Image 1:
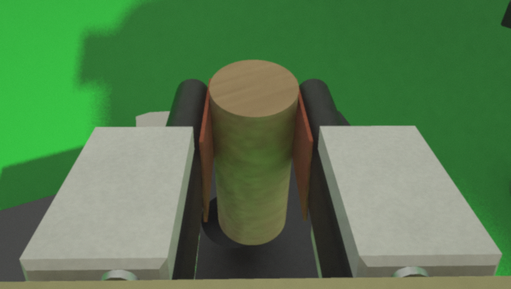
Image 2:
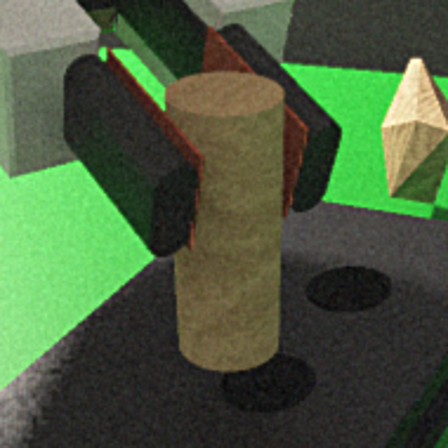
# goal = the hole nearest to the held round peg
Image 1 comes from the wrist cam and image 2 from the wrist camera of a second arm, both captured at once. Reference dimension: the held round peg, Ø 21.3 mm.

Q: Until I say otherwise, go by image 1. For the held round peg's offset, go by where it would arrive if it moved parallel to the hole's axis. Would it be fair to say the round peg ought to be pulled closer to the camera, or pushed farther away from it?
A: pushed
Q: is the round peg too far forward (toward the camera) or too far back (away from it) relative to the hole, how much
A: too far forward, 4.3 mm
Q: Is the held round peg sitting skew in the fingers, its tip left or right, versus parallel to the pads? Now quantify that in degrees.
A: 0 degrees
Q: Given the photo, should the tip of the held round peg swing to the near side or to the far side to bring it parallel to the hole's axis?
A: far side
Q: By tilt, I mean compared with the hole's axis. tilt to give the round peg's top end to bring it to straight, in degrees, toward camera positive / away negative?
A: +2°
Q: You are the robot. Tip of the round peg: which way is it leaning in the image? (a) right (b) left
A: a
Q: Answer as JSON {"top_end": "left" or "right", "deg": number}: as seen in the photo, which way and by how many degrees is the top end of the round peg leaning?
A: {"top_end": "left", "deg": 6}
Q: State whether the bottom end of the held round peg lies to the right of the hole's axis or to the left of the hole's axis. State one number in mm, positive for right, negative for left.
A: 6.0
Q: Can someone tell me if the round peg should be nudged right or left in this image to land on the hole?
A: It should be nudged left.
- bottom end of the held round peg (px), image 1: x=252, y=216
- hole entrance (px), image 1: x=232, y=219
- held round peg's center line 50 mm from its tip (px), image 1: x=253, y=95
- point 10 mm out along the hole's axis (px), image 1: x=235, y=203
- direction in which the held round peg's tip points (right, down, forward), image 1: [-0.01, 0.69, 0.72]
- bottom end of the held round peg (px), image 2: x=228, y=341
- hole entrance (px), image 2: x=267, y=382
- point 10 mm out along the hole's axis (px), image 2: x=263, y=344
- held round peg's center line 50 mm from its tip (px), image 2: x=224, y=108
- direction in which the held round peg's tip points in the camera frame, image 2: [-0.01, 0.74, 0.67]
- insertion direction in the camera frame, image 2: [0.10, 0.74, 0.67]
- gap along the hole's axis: 10.8 mm
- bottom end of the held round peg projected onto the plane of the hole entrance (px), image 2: x=235, y=382
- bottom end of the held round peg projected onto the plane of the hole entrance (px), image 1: x=248, y=233
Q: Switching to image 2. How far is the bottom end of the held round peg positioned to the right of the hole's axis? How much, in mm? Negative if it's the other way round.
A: -7.2
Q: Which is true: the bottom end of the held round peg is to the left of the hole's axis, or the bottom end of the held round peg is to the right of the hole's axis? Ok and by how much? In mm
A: left, 7.2 mm
